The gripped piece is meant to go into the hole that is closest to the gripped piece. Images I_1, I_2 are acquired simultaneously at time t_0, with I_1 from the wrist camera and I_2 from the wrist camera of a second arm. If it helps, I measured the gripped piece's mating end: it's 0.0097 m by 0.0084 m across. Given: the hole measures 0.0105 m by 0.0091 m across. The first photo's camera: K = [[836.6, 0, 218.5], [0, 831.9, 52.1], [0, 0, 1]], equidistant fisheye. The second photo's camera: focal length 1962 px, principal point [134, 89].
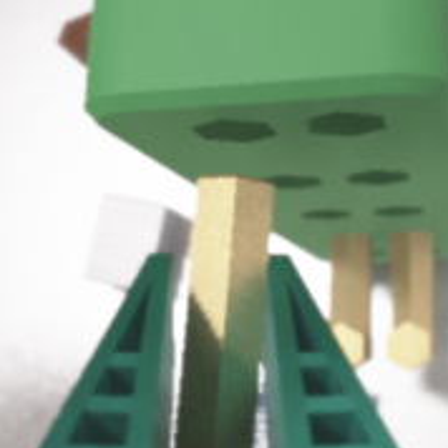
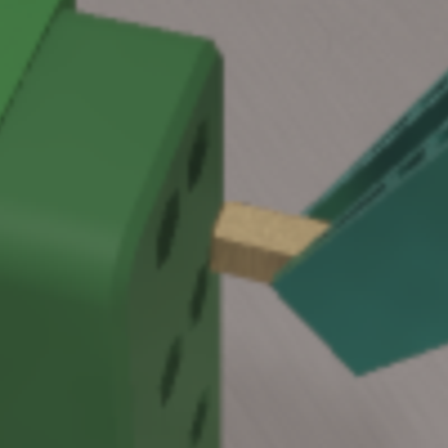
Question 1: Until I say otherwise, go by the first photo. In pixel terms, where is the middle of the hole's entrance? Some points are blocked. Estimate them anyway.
[234, 131]

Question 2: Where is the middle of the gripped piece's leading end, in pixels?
[235, 182]

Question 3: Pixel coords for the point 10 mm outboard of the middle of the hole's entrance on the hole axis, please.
[232, 216]

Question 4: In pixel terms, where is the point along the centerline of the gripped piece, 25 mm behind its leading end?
[217, 404]

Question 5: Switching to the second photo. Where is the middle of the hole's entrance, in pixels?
[167, 230]

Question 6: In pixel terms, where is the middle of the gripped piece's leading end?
[218, 234]

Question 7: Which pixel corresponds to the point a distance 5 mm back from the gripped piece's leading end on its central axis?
[258, 244]

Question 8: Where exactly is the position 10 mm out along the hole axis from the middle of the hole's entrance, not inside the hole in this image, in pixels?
[247, 248]

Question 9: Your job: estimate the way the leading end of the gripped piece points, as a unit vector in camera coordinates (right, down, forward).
[-0.94, -0.20, 0.29]

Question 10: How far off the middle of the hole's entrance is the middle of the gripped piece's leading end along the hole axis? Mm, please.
6.3 mm

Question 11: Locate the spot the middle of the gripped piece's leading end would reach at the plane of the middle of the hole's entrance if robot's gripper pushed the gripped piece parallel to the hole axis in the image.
[168, 223]

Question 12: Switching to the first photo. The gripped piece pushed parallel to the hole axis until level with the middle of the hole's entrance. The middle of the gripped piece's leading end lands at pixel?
[236, 129]

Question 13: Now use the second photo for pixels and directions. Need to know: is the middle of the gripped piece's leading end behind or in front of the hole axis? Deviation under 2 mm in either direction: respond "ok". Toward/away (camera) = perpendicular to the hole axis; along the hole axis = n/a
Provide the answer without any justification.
ok

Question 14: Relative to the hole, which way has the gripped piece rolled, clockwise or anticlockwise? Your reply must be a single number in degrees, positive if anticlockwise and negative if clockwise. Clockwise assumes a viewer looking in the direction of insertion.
-18

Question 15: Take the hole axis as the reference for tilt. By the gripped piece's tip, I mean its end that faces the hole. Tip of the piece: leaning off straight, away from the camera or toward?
Away

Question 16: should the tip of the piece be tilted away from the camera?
no
